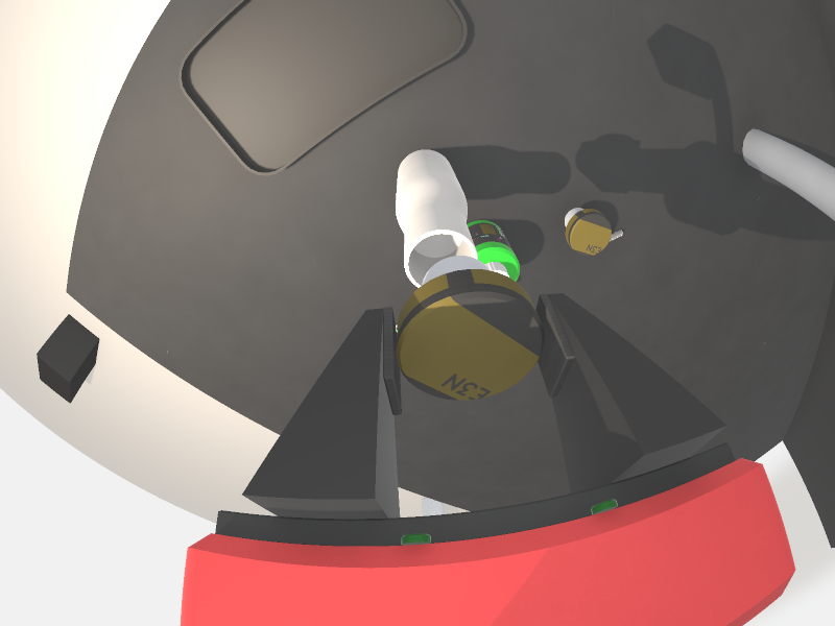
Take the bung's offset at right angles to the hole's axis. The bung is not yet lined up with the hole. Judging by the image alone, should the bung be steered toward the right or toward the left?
Toward the left
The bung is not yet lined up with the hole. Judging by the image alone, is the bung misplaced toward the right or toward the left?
Toward the right
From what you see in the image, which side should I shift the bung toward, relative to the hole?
The left
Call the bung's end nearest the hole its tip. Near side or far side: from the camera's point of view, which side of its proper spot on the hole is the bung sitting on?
Near side
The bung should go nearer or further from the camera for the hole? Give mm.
Further, 10.9 mm.
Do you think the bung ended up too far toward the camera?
Yes
